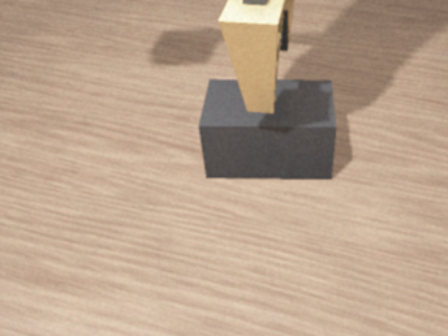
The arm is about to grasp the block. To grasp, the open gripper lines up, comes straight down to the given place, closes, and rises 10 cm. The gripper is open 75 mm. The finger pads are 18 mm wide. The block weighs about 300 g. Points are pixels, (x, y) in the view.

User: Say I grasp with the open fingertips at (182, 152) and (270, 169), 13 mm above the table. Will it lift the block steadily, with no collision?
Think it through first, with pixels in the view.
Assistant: Way in: a finger hits the block at (271, 127).
Answer: No.
